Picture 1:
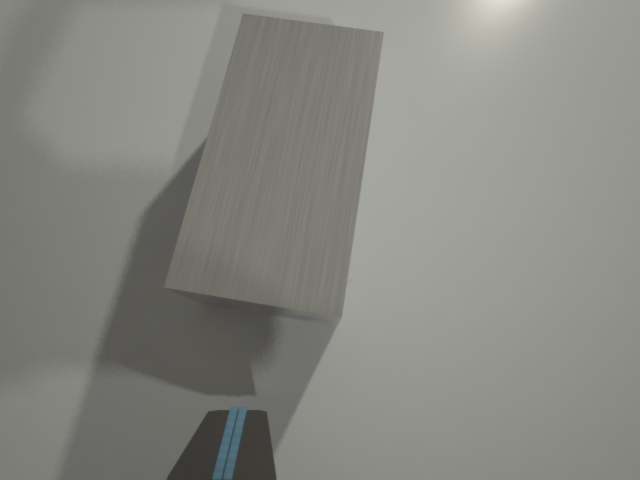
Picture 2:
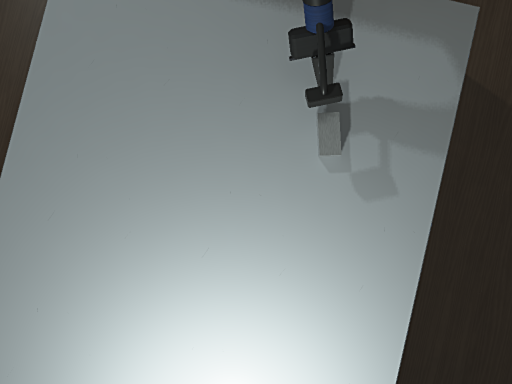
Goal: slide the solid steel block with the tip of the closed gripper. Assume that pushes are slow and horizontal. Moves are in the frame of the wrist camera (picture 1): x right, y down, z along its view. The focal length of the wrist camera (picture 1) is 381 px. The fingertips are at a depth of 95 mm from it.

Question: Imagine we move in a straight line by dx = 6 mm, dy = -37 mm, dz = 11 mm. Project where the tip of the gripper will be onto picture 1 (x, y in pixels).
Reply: (270, 273)

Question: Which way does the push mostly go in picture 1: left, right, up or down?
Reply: up

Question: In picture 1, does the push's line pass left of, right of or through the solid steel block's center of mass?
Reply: Through it

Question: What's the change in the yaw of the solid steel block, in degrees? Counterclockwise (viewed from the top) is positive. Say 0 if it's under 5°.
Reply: 0
